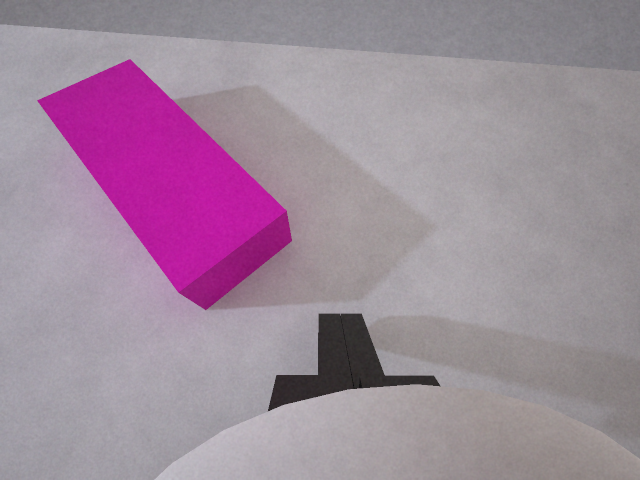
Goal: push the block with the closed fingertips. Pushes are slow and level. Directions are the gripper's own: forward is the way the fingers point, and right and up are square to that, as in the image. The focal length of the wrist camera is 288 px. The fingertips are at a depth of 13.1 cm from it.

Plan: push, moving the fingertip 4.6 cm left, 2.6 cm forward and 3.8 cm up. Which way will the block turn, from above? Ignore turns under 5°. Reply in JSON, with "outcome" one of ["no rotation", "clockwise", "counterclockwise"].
{"outcome": "no rotation"}

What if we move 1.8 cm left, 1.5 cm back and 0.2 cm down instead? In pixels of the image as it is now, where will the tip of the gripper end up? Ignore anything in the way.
(297, 346)
